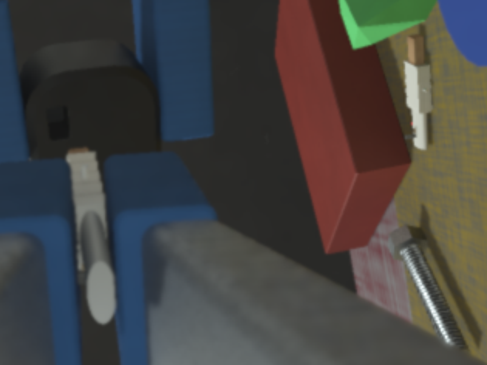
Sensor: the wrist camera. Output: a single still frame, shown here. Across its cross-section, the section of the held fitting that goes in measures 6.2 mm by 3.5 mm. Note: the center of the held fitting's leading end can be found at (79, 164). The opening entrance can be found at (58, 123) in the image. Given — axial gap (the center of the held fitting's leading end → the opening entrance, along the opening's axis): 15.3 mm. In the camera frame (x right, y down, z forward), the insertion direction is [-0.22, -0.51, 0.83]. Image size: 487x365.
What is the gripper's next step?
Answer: Tilt the held fitting's back end 4.2 degrees right, pivoting on its tip. Shift the held fitting 1.2 mm left and 1.4 mm closer to the camera. Then push it straight in.

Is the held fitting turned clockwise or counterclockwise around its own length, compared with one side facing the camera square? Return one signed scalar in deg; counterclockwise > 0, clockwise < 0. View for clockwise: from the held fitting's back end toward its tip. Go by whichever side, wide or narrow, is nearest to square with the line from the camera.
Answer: -4.8

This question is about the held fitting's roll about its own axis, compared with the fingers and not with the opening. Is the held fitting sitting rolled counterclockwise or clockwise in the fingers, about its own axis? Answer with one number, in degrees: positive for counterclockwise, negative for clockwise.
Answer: 0.1

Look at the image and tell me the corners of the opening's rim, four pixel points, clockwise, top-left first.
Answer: (46, 108), (67, 105), (70, 138), (50, 141)

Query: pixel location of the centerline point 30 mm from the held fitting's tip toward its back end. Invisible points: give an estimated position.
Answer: (95, 259)

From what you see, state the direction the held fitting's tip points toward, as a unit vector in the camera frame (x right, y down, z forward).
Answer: [-0.14, -0.51, 0.85]

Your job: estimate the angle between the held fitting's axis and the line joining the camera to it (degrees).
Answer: 25.9 degrees

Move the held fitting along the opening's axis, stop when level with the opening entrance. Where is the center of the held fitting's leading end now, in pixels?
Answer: (67, 128)

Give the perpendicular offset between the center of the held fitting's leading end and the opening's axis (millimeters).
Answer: 1.9 mm

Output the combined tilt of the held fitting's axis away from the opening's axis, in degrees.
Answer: 4.6 degrees
